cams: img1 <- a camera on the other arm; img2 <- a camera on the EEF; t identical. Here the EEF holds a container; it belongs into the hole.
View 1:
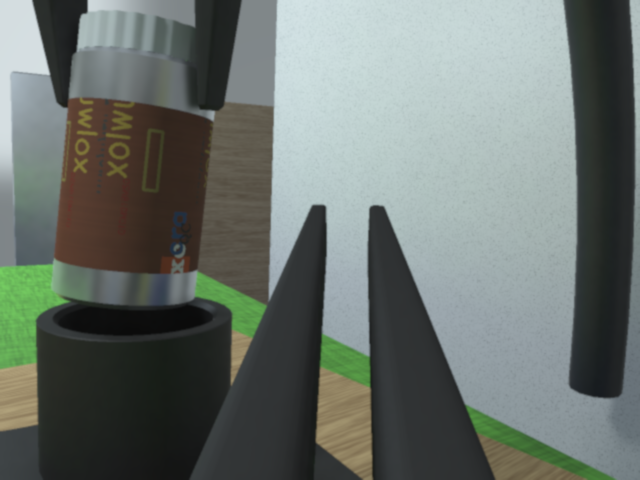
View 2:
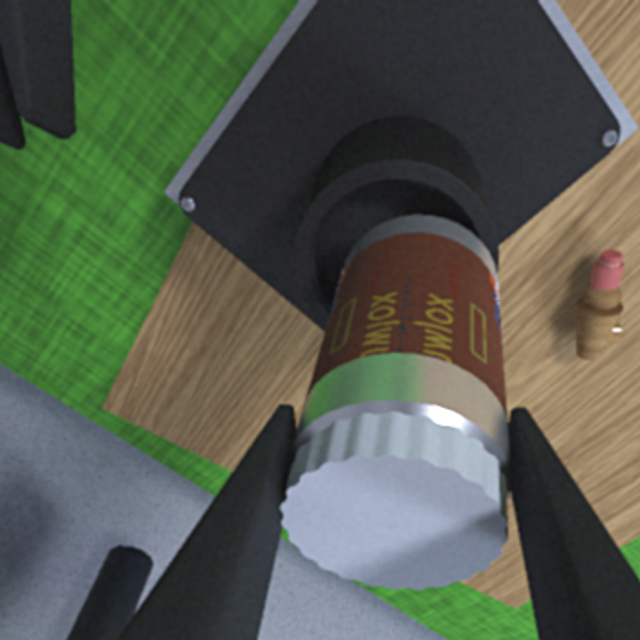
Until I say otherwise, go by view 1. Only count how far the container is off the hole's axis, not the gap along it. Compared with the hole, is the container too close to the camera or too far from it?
Too far
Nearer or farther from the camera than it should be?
farther
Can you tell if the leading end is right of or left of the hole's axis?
left
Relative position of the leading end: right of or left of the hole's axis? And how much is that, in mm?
left, 5.0 mm
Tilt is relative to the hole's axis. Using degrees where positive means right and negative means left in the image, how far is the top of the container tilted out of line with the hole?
5°
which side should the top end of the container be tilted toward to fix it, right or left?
left
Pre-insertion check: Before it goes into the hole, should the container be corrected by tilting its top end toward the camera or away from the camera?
Its top end should be tilted 2° toward the camera.
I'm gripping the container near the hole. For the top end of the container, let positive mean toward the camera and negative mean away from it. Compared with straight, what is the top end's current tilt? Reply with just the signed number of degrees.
-2
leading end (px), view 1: (125, 296)
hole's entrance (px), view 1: (138, 313)
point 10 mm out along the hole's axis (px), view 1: (138, 287)
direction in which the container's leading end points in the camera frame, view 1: [-0.12, 0.99, 0.06]
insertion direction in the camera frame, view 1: [-0.04, 0.99, 0.12]
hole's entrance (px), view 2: (395, 269)
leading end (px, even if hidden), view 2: (418, 287)
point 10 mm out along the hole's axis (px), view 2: (394, 282)
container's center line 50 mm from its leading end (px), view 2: (408, 382)
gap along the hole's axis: 5.0 mm
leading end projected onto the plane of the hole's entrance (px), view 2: (418, 281)
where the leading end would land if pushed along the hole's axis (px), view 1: (125, 308)
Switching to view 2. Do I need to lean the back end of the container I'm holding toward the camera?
Yes.
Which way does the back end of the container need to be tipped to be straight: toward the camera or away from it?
The back end needs to be tipped toward the camera.
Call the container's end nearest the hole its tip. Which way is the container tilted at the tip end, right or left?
Right
